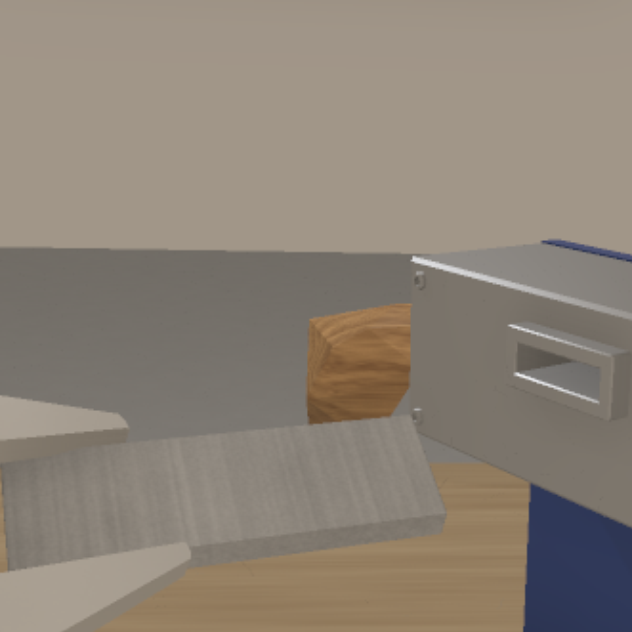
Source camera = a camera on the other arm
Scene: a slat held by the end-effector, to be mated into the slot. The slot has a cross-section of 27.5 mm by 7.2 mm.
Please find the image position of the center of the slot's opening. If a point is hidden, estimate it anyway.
(555, 371)
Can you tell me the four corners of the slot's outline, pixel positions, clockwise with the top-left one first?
(515, 342), (599, 369), (597, 401), (514, 372)
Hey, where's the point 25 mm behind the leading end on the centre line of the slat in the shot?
(309, 486)
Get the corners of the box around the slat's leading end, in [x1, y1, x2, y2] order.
[406, 414, 447, 533]
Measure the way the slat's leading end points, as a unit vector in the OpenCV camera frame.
[0.93, -0.09, 0.35]
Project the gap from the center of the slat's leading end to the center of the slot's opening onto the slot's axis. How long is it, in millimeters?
35.2 mm
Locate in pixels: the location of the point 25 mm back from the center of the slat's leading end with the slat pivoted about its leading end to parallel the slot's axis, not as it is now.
(324, 497)
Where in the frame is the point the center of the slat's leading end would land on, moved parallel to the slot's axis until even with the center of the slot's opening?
(550, 442)
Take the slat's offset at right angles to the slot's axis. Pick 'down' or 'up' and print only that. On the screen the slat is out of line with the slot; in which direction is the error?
down
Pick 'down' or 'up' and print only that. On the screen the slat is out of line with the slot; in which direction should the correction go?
up
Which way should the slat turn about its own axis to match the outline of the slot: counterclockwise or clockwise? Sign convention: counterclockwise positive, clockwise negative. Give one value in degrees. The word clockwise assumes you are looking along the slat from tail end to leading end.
30.2
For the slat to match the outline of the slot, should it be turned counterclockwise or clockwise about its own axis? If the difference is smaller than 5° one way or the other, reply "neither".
counterclockwise
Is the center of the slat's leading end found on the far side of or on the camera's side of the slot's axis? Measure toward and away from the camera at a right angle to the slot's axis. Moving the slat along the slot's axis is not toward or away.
far side
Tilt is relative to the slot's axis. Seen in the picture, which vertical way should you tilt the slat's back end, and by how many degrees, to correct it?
Down, 5.9°
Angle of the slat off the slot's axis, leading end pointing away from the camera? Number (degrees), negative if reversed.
-16.7
